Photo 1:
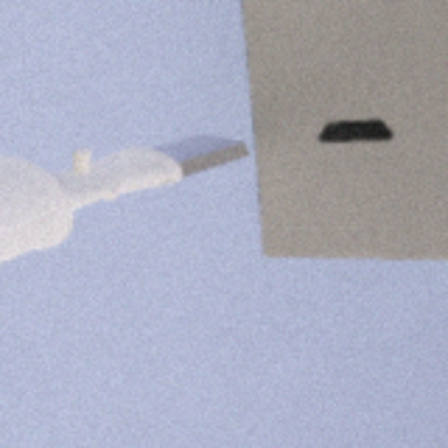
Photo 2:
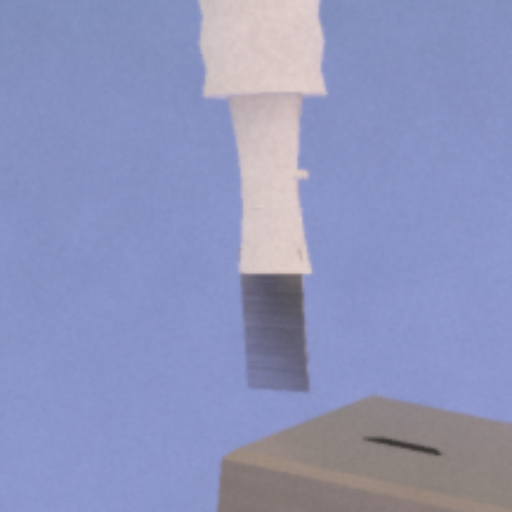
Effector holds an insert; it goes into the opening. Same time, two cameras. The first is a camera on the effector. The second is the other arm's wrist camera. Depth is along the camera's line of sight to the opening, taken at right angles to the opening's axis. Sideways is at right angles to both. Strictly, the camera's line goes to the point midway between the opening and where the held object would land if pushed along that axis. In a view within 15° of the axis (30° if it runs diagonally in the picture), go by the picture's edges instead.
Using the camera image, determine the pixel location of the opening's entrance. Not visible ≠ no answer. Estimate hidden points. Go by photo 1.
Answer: (355, 131)
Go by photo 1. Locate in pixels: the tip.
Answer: (223, 143)
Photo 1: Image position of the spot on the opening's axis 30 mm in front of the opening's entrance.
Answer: (243, 184)
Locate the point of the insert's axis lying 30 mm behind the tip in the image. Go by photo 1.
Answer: (56, 192)
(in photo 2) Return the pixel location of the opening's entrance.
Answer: (404, 445)
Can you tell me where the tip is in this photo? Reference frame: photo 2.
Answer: (281, 389)
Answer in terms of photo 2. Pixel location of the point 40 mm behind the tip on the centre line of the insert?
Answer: (262, 56)
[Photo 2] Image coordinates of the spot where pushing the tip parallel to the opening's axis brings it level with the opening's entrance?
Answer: (279, 419)
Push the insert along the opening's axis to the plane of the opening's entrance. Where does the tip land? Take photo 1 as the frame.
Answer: (237, 137)
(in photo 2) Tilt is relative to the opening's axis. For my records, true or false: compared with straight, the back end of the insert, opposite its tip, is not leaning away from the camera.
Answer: False
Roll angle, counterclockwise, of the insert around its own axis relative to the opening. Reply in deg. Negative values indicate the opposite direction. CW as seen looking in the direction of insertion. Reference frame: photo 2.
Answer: -9
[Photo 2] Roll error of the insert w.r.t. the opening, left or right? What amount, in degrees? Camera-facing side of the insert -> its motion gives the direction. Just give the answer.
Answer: Left, 9°
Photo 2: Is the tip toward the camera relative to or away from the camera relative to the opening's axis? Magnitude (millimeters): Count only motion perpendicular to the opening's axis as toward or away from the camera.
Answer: Away, 6.5 mm
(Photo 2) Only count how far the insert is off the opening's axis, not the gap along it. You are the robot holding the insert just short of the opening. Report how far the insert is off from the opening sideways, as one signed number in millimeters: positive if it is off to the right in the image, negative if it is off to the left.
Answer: -15.5 mm
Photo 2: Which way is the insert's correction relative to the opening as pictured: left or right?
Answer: Right
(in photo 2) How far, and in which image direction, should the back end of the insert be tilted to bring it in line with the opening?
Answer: 8° to the right
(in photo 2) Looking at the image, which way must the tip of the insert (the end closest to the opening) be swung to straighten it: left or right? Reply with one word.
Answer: left
